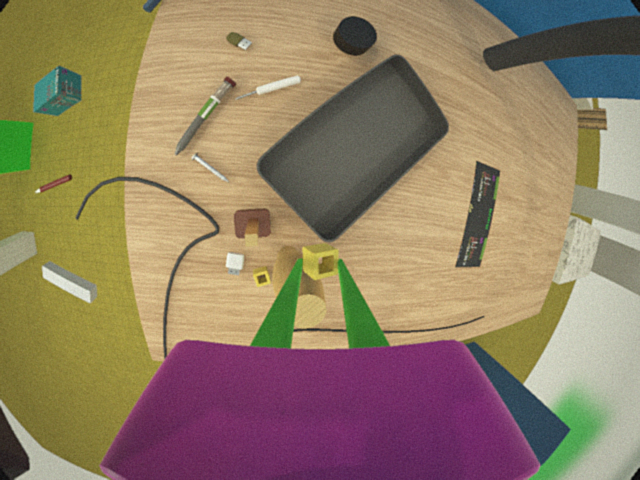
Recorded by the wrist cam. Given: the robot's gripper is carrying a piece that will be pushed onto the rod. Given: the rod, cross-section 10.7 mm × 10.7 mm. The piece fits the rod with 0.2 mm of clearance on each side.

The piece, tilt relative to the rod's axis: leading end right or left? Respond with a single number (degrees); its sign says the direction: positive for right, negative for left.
-15.2

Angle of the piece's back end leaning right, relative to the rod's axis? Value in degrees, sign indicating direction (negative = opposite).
15.2

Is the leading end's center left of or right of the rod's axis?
Right
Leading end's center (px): [314, 256]
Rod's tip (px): [251, 240]
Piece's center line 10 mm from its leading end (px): [321, 261]
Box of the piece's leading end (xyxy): [302, 242, 325, 271]
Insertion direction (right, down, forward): [-0.23, -0.28, 0.93]
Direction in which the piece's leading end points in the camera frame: [-0.48, -0.25, 0.84]
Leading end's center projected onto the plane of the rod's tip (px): [302, 236]
